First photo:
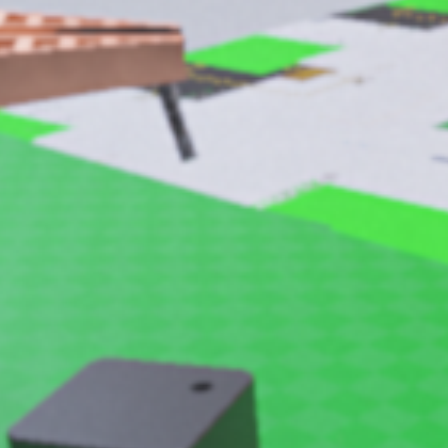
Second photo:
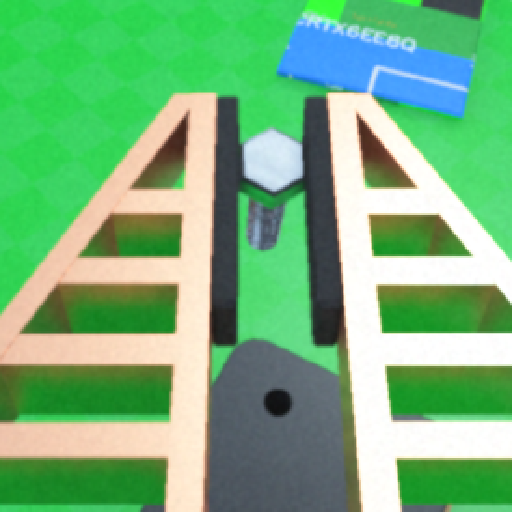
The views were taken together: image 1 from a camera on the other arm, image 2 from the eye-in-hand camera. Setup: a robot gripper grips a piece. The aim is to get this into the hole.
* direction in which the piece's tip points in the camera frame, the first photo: [0.30, 0.89, 0.34]
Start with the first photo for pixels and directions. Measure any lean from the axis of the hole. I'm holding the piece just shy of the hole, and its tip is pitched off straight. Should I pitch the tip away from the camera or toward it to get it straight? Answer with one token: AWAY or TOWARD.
TOWARD
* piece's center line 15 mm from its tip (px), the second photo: (269, 189)
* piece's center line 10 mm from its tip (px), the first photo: (172, 110)
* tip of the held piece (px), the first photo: (189, 159)
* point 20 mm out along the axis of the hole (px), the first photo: (192, 291)
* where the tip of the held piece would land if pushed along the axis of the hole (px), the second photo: (257, 390)
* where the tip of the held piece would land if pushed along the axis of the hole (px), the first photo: (210, 379)
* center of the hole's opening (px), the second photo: (278, 402)
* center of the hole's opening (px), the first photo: (201, 387)
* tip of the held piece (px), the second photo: (262, 235)
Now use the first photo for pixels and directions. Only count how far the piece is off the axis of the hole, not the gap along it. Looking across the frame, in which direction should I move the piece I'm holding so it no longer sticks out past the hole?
To the left.
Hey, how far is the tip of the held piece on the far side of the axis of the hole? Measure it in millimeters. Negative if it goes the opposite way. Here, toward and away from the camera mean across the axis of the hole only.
3.2
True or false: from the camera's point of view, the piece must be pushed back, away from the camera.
False
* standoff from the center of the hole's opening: 45.1 mm
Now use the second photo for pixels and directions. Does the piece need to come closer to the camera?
Yes.
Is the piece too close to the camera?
No.
